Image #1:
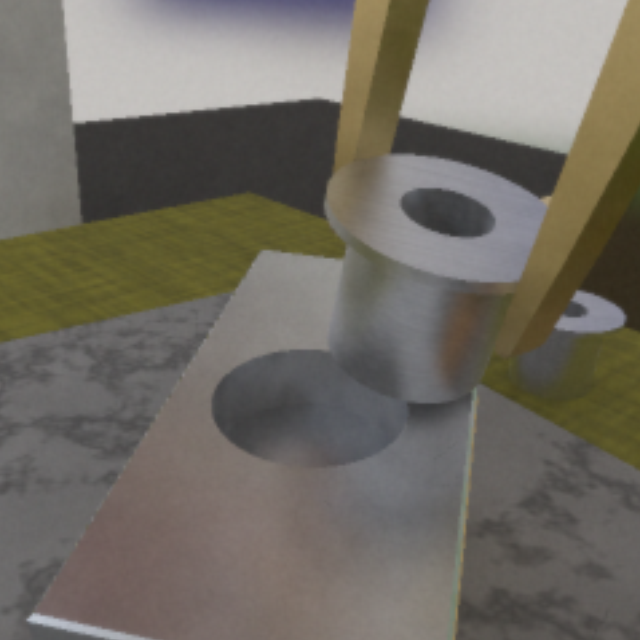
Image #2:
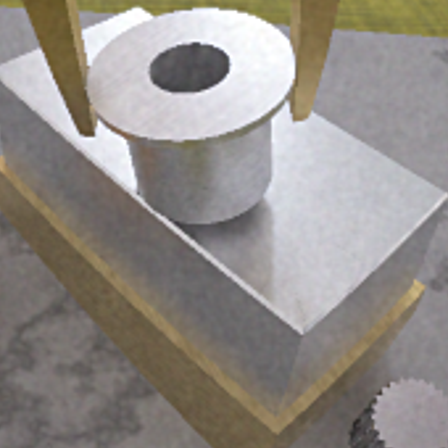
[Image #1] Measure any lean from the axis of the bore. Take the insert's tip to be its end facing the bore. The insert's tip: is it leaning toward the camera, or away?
away
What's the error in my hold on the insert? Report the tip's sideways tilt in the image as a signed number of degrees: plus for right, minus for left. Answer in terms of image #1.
-8°
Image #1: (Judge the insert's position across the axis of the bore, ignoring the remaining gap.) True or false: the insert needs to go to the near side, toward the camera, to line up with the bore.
True
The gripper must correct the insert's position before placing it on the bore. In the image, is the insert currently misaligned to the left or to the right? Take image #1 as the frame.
To the right
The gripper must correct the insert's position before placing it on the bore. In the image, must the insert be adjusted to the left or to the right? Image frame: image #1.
To the left
